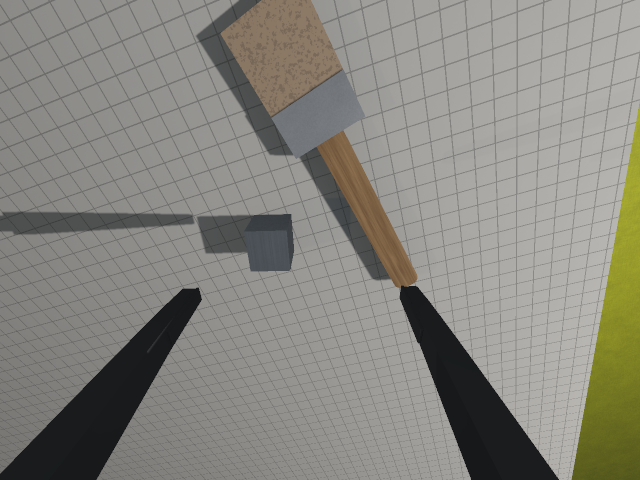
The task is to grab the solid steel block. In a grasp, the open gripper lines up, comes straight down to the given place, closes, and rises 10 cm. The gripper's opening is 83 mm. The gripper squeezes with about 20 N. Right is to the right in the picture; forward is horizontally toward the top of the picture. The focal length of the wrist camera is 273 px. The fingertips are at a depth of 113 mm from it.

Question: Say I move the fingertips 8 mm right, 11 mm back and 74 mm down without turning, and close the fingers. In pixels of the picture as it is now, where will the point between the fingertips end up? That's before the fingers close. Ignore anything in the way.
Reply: (320, 238)

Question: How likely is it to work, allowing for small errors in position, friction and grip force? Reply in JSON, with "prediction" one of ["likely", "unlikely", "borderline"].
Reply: {"prediction": "unlikely"}

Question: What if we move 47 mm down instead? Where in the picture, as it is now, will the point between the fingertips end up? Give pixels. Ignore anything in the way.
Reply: (305, 241)

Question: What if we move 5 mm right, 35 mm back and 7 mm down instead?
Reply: (314, 341)
